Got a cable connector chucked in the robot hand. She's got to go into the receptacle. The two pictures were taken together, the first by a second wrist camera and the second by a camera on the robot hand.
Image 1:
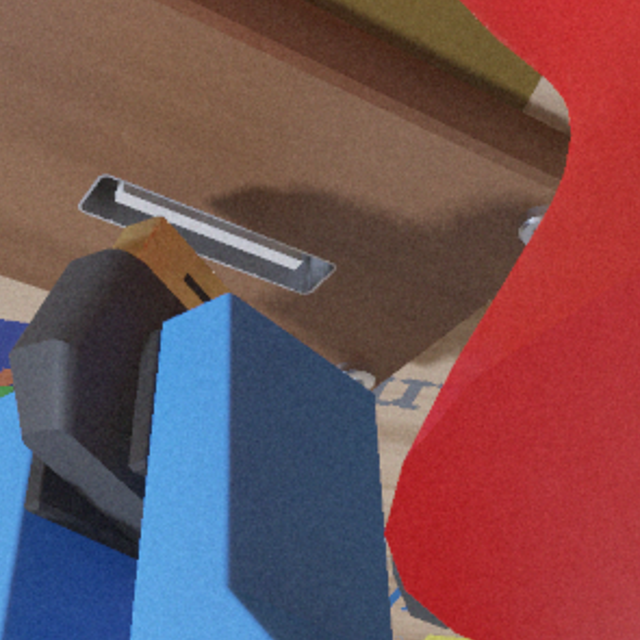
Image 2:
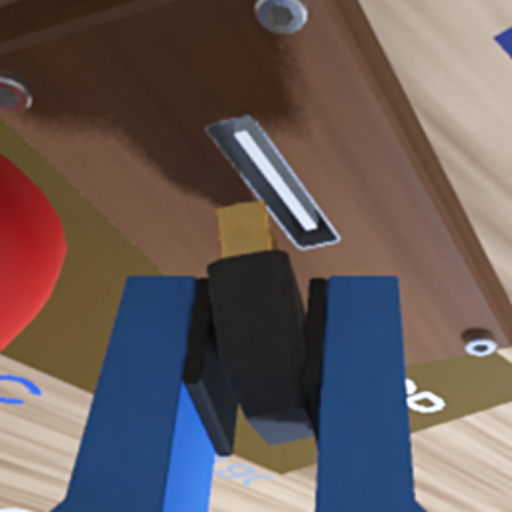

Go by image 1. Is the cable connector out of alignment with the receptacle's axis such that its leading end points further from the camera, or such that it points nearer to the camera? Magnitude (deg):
Further, 3°
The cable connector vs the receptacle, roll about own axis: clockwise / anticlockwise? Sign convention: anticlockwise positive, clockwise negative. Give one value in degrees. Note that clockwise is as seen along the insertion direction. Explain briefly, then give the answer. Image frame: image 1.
Across its leading end, its midline runs from (142, 219) to (304, 398)
Matched to the receptacle, that would run from (117, 236) to (332, 387)
So it's rolled about 20° clockwise
So: -20
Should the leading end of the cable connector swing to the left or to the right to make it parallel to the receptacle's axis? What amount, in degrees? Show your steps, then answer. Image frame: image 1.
Leading end at (228, 314)
20 mm back along its center line: (148, 463)
If it were straight, that would be at (217, 483)
The difference has a component of 70.0 px to the left
At about 10.43 px/mm, that's 70.0 / 10.43 = 6.7 mm
Its back end leans asin(6.7 / 20) = 20° that way, so its leading end points to the right
So: Left, 20°
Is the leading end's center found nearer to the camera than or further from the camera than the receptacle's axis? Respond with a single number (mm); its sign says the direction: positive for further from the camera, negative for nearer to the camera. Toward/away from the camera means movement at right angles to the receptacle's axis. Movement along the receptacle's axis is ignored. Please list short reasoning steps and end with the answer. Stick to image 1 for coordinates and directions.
Image 1: leading end at (228, 314), receptacle at (212, 238)
Image 2: leading end at (254, 243), receptacle at (277, 188)
Let g be the gap along the axis, d the offset away from image 1's camera, and s the offset to the right in image 1
s ≈ 2.3 mm
In image 1 it looks 7.9 mm out along the axis: 0.79 g + 0.61 d - 0.01 s = 7.9
In image 2 it looks 7.7 mm out along the axis: 0.78 g - 0.52 d - 0.35 s = 7.7
Solving: g = 10.5 mm, d = -0.6 mm
So: -0.6
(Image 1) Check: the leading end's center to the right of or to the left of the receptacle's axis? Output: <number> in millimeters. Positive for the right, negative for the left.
+2.3
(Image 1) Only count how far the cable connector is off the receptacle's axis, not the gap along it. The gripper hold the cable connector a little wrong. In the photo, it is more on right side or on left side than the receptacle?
Right side
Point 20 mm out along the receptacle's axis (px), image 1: (200, 393)
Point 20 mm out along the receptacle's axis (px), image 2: (265, 307)
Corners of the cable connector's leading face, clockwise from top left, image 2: (213, 207), (263, 198), (287, 271), (247, 279)
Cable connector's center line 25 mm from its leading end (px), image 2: (284, 424)
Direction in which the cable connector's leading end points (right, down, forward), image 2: [-0.20, -0.94, 0.28]
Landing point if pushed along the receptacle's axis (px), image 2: (261, 182)
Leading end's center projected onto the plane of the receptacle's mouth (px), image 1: (233, 236)
